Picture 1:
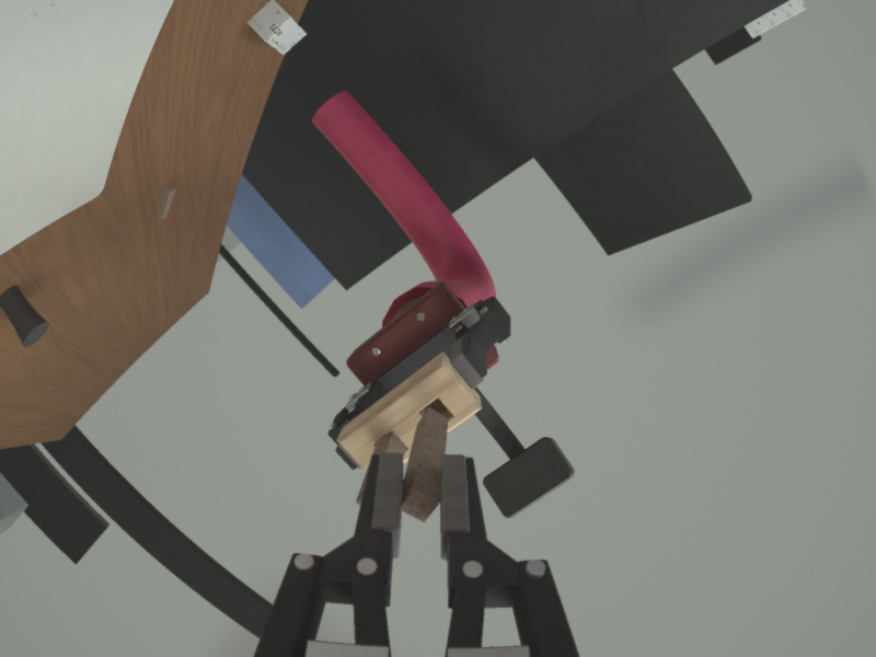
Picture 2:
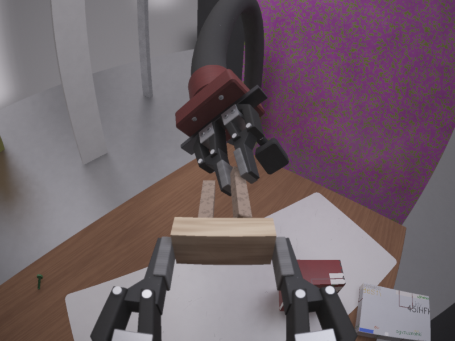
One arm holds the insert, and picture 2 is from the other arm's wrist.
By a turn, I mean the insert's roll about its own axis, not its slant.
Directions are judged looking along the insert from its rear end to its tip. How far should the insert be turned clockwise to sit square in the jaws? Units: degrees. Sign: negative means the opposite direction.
-29

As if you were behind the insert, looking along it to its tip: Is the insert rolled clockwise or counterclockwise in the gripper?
clockwise
